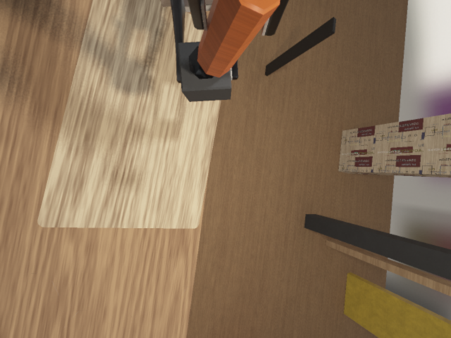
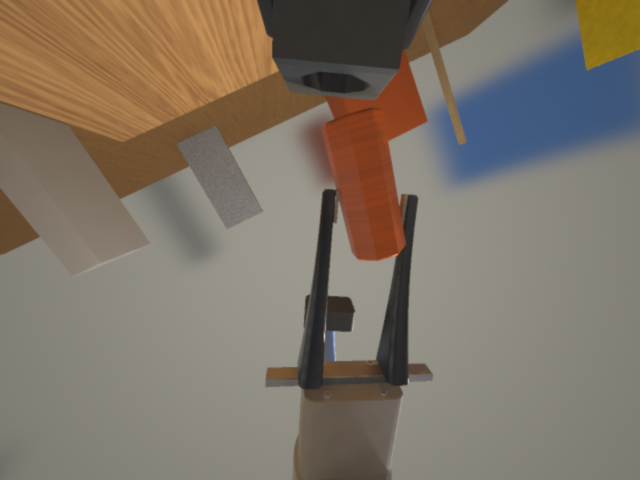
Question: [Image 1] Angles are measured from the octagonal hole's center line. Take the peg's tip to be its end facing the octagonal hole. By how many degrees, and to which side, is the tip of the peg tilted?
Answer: 20° to the left
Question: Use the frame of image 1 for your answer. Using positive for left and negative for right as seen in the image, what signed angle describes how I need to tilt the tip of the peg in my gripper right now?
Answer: -20°
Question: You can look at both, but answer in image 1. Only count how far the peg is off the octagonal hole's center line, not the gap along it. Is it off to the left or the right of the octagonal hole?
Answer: right
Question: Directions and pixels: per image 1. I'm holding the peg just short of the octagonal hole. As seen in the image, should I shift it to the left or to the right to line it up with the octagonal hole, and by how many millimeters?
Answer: To the left, 8.8 mm
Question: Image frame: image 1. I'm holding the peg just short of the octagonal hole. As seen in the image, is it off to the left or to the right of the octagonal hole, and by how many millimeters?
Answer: To the right, 8.8 mm
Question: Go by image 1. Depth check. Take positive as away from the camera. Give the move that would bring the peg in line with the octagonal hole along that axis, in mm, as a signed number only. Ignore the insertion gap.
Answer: +5.6
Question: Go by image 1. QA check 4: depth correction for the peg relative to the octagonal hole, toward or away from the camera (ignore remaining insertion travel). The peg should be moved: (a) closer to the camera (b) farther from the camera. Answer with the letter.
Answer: b
